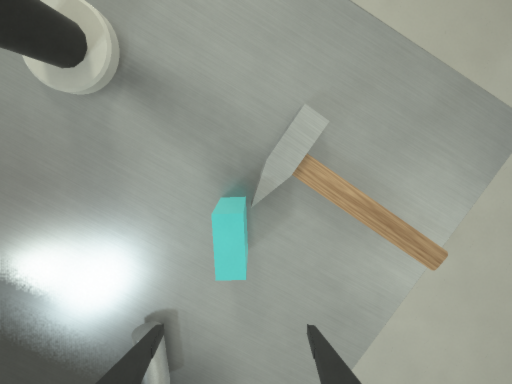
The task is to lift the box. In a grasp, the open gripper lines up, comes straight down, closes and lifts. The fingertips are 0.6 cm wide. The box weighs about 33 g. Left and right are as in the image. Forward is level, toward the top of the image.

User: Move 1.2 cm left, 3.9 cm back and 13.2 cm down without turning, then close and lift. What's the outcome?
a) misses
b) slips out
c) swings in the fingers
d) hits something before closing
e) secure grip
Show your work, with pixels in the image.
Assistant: Open fingertips: (194, 278) and (271, 278)
Their height above the table: 4.8 cm
Way in: clear.
Between the pads: nothing. They close 0.7 cm to the side of it.
Answer: a
